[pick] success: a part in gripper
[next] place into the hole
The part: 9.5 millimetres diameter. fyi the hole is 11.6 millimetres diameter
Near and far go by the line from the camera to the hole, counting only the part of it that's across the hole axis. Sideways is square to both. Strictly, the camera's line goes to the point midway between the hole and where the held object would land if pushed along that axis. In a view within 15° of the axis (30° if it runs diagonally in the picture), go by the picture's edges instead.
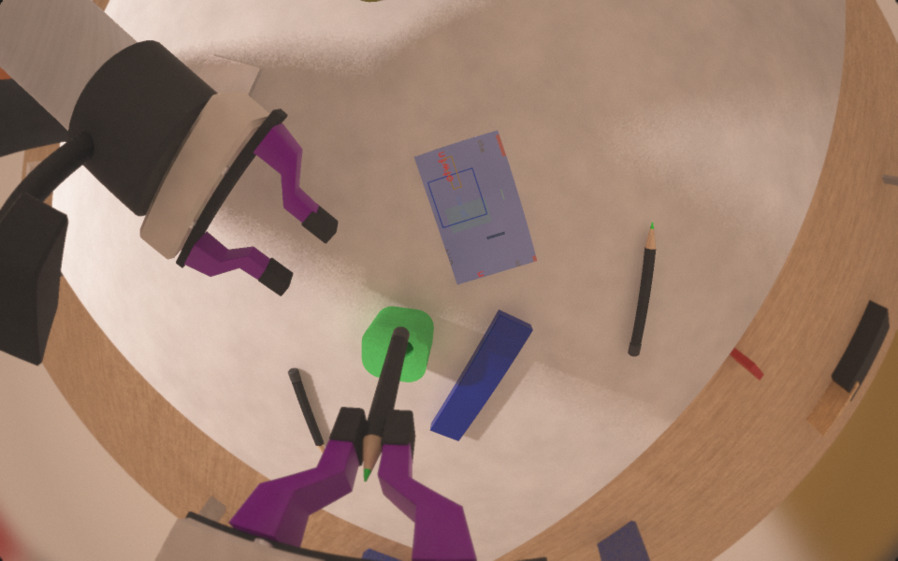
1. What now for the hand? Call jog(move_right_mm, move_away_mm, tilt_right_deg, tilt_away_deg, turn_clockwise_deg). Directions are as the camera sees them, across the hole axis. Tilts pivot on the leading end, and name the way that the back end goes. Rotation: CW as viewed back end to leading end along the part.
jog(4.9, 12.9, -5, -3, 0)
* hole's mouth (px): (403,349)
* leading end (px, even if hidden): (401,333)
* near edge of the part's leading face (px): (403,327)
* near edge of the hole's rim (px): (407,341)
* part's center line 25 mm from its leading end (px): (394,358)
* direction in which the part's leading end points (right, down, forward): [0.00, -0.36, 0.93]
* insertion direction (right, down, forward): [0.06, -0.28, 0.96]
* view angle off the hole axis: 30°
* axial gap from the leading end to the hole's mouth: 6.6 mm
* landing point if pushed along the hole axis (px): (403,328)
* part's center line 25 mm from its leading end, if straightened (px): (391,354)
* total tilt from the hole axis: 6°
